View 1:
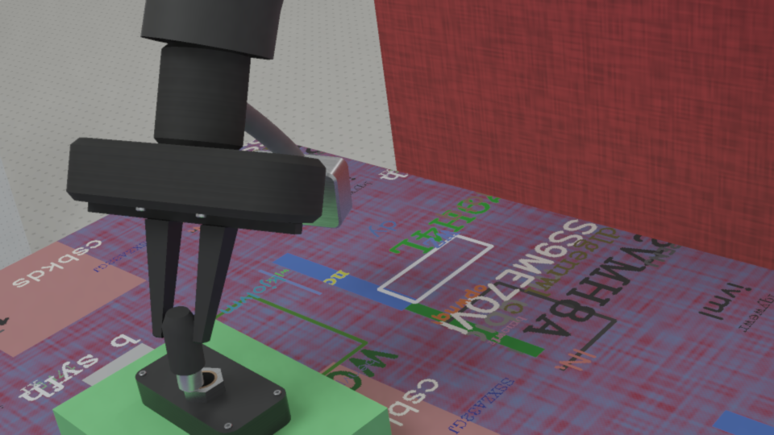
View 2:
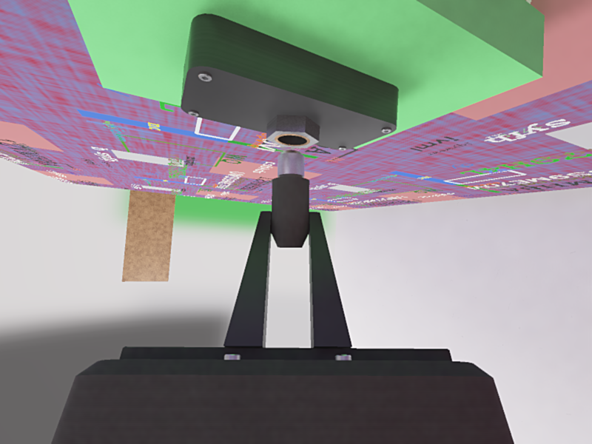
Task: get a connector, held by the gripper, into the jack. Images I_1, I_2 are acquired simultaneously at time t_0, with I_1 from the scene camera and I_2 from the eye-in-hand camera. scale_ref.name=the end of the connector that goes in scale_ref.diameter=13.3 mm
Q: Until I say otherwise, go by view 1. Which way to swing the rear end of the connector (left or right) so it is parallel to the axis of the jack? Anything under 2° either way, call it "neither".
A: left
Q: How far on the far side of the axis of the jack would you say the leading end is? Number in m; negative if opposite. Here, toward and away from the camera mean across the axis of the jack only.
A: -0.0082
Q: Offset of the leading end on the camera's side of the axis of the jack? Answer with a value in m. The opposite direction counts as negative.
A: 0.0082
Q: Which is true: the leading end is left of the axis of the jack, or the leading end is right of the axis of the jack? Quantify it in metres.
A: 0.0064 m left
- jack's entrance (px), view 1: x=202, y=379
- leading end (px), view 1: x=191, y=386
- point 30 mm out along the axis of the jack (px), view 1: x=190, y=333
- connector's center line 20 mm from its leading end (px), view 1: x=185, y=355
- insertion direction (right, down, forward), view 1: [0.12, 0.88, 0.46]
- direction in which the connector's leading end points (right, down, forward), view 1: [0.07, 0.89, 0.46]
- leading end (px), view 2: x=291, y=153
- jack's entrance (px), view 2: x=292, y=140
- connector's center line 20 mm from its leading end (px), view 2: x=290, y=192
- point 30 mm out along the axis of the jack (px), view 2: x=287, y=204
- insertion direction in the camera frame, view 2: [0.07, -1.00, 0.04]
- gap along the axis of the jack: 0.0029 m
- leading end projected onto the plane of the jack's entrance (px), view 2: x=291, y=147
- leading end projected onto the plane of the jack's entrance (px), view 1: x=192, y=391
